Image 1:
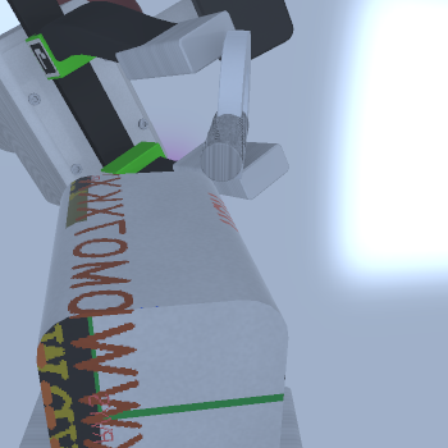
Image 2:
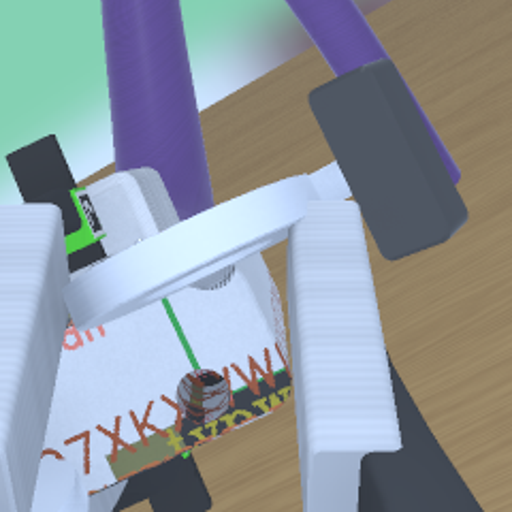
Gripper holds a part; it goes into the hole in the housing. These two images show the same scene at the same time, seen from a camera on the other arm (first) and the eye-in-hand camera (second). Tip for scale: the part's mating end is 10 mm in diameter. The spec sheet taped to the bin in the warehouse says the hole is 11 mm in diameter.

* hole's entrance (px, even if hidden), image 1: (109, 253)
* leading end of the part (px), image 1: (220, 163)
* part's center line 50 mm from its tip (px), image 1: (238, 95)
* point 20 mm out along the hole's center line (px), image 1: (108, 217)
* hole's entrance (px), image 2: (203, 395)
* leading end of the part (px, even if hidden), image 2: (210, 263)
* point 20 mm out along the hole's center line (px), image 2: (199, 441)
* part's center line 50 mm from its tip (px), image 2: (191, 249)
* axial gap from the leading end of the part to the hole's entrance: 13 mm
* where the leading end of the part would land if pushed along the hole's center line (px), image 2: (211, 245)
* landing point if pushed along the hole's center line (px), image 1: (232, 182)
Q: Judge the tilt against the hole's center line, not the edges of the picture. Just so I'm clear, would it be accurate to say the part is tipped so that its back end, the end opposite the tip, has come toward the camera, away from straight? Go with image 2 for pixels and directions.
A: Yes
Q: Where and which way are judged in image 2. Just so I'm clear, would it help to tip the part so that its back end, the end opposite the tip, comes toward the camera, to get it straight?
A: No
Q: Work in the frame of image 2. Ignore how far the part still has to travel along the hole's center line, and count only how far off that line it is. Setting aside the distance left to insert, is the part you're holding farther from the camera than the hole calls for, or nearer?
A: Nearer
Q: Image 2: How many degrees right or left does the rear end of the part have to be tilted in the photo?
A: 3° right.
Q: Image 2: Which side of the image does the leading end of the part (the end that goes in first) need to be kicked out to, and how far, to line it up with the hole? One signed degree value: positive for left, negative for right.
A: 3°
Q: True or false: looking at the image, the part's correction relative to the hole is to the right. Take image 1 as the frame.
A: False
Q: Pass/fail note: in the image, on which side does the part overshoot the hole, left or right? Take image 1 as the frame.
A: Right
